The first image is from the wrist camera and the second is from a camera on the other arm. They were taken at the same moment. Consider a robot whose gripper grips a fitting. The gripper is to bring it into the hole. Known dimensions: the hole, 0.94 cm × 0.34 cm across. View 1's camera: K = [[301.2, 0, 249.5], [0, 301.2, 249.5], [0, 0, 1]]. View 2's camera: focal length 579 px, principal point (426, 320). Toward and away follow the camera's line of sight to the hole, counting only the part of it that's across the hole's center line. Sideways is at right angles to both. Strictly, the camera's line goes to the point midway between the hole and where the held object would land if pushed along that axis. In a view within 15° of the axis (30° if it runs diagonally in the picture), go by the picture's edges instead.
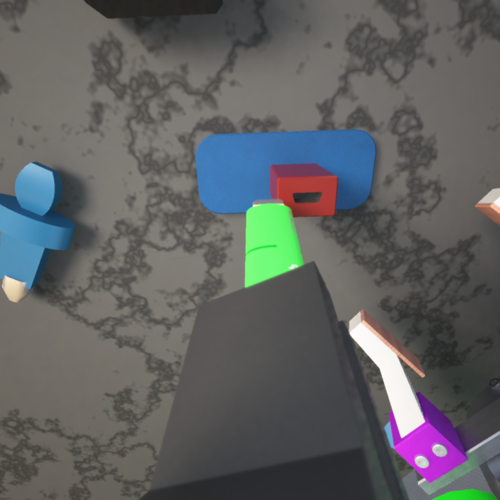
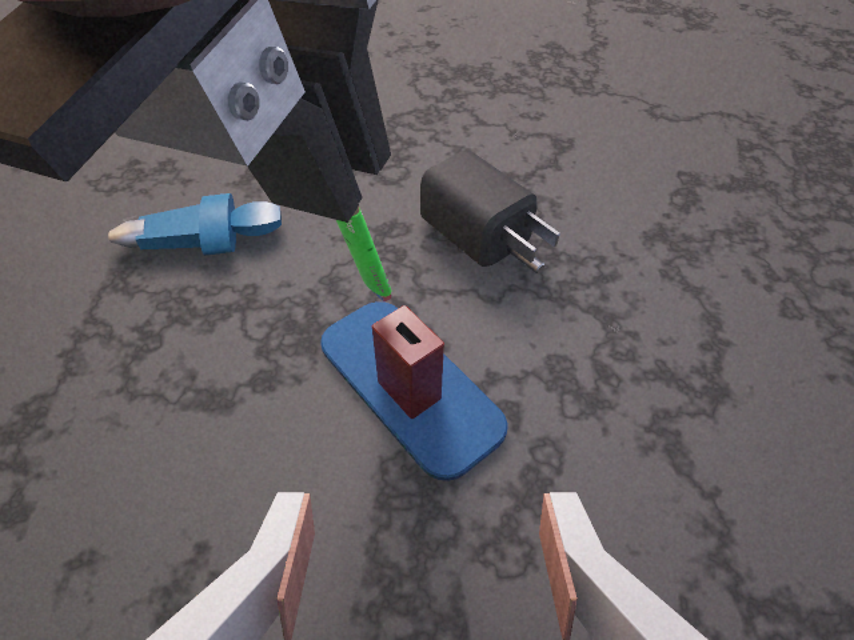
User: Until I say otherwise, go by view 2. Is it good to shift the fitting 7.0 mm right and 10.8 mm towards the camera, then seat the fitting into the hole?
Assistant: No. Swing the fitting's rear end 10° right and 6° away from the camera, pivoting on its tip. Then make that move, and slide it straight in.
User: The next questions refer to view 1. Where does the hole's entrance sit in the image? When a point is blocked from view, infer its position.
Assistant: (307, 197)
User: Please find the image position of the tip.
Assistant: (267, 202)
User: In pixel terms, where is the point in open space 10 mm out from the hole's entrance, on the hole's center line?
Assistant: (313, 205)
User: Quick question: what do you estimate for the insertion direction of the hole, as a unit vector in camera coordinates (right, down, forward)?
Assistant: [-0.01, -0.40, 0.92]
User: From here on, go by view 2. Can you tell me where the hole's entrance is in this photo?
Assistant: (407, 334)
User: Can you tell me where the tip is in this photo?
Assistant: (380, 294)
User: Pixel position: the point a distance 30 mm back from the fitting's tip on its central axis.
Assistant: (353, 227)
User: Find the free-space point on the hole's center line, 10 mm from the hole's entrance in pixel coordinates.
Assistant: (406, 312)
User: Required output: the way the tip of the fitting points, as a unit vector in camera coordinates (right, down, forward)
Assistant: [0.17, 0.52, 0.84]
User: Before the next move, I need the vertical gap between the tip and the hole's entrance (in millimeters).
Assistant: 5.8 mm
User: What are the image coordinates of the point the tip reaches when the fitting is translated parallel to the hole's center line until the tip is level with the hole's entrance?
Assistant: (382, 306)
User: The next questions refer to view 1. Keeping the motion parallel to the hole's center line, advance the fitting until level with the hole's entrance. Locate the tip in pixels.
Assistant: (266, 198)
